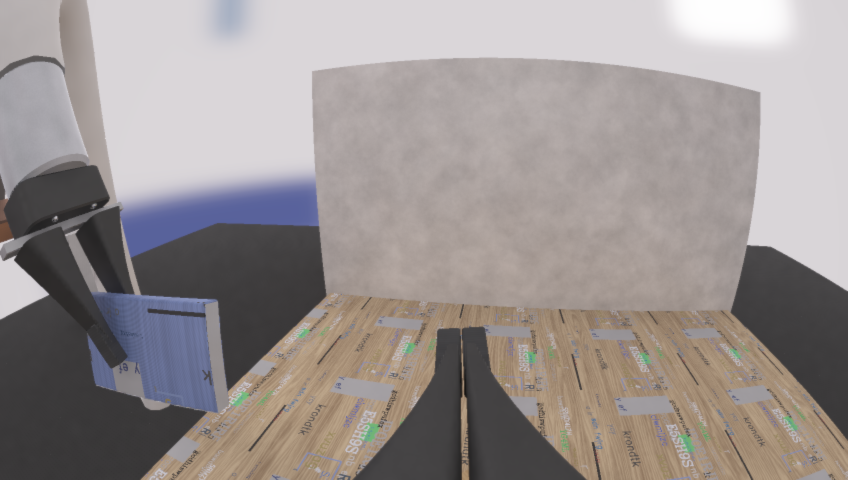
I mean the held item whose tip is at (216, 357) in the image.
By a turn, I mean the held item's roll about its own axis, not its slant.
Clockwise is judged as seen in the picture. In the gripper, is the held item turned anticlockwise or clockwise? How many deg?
clockwise, 18 degrees
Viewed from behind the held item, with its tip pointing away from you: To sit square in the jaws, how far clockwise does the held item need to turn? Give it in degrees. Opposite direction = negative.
18
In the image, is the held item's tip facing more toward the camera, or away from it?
toward
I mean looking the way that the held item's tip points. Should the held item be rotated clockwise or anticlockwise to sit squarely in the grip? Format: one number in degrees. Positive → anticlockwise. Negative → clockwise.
-18
